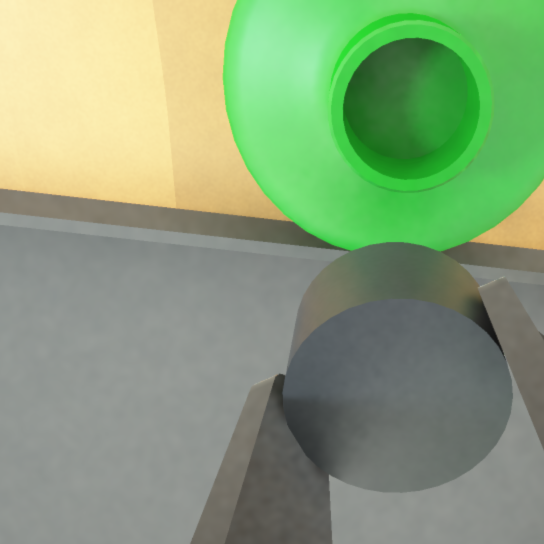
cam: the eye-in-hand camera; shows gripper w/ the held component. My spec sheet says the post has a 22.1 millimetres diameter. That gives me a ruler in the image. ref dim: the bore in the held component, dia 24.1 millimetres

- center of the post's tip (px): [411, 111]
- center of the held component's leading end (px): [392, 333]
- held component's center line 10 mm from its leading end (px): [394, 368]
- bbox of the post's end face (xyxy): [331, 24, 491, 190]
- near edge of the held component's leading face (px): [373, 243]
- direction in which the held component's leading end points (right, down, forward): [0.03, -0.49, 0.87]
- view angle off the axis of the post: 11°

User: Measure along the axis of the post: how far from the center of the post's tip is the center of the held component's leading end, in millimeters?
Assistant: Can't tell exactly when looking along the axis: roughly 0 to 8 mm. A side view would settle it.
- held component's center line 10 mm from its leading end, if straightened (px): [396, 367]
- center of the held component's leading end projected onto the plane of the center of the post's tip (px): [390, 316]

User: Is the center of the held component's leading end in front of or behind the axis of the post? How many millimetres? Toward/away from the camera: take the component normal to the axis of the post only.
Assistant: 28.8 mm behind

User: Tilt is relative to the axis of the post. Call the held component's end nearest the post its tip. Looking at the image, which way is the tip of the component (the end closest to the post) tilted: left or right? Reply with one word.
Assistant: right

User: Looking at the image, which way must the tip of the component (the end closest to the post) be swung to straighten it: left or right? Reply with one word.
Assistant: left
